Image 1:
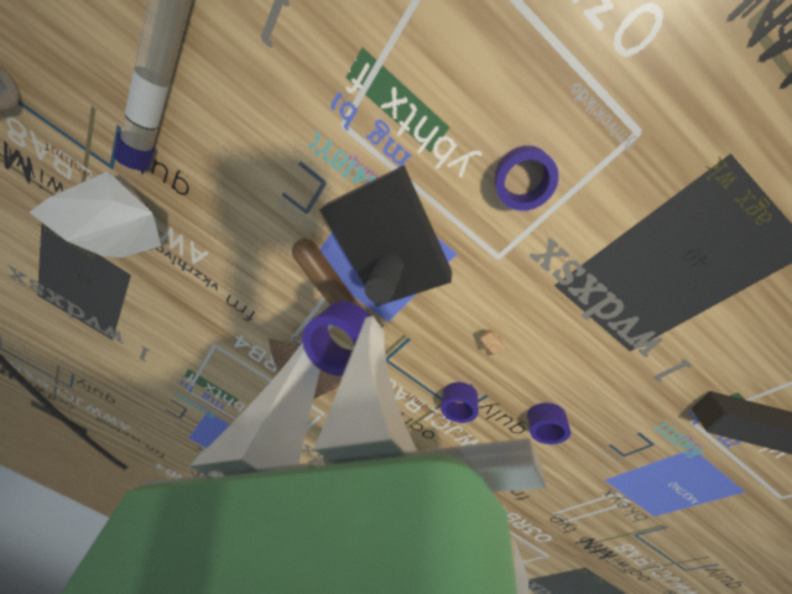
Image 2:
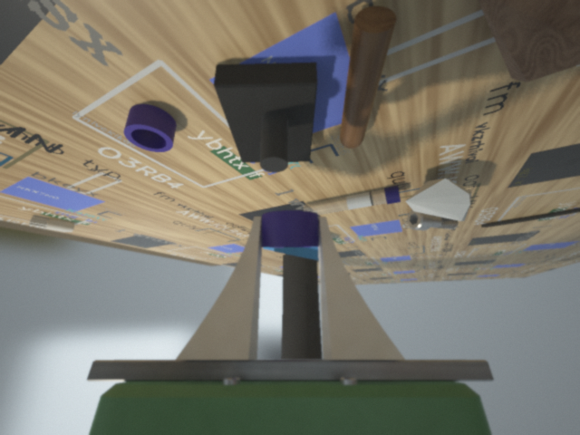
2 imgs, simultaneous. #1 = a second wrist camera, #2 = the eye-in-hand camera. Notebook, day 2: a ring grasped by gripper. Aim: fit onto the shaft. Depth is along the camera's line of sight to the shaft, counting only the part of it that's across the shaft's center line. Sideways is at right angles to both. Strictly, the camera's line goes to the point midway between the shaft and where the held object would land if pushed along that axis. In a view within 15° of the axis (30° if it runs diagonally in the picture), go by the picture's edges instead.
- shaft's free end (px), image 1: [378, 291]
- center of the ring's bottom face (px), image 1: [348, 329]
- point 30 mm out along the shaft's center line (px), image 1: [361, 330]
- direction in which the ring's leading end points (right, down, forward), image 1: [0.28, -0.35, 0.89]
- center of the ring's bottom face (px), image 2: [289, 214]
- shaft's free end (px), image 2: [274, 165]
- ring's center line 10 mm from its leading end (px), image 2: [290, 236]
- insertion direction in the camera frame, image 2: [-0.01, -0.94, 0.34]
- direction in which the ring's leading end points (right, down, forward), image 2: [-0.01, -0.99, 0.14]
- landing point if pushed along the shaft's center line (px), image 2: [289, 164]
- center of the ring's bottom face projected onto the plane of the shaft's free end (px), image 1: [364, 296]
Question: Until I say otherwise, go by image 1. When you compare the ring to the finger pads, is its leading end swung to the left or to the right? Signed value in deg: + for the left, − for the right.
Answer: -1
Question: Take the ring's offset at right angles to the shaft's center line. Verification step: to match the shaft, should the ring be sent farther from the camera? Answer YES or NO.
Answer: NO
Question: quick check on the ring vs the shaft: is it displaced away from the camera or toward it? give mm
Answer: away from the camera, 6.1 mm
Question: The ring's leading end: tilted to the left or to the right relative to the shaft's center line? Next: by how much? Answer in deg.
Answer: 9 deg right
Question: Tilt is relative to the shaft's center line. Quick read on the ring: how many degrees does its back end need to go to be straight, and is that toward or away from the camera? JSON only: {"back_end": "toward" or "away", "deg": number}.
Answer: {"back_end": "away", "deg": 8}
